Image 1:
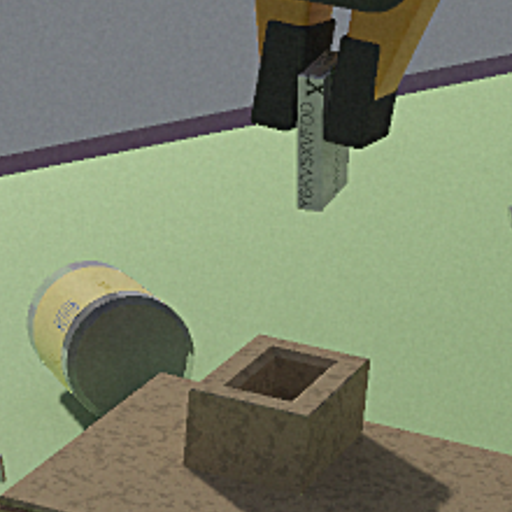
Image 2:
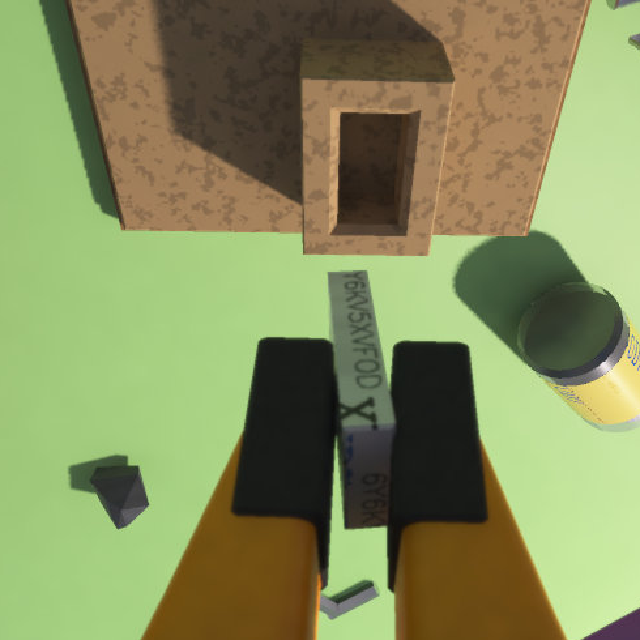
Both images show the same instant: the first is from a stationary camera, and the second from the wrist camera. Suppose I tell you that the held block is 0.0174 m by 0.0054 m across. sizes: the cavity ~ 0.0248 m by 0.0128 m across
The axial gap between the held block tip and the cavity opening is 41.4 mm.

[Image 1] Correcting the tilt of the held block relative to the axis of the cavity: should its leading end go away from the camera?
No

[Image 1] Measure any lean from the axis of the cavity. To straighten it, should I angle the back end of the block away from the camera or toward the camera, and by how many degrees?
Away from the camera, 4.4 degrees

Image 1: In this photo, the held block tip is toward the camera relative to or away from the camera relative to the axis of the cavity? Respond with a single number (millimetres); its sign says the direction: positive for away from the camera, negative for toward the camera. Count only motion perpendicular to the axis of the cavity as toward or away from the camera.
-3.1

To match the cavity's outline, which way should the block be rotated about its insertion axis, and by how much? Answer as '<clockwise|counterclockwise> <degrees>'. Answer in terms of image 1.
clockwise 2.0
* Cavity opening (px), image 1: [282, 373]
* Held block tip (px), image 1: [322, 196]
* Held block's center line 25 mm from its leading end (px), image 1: [324, 81]
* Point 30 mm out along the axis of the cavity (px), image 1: [295, 241]
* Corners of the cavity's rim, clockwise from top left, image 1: [233, 384], [275, 349], [329, 361], [289, 398]
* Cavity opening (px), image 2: [371, 177]
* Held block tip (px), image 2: [347, 319]
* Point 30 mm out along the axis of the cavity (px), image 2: [380, 276]
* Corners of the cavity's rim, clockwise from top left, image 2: [340, 116], [410, 118], [399, 229], [337, 228]
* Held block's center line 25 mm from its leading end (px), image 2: [364, 455]
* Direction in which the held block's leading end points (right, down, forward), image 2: [-0.08, -0.59, 0.80]
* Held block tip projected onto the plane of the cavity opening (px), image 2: [343, 170]
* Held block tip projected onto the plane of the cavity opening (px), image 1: [304, 380]
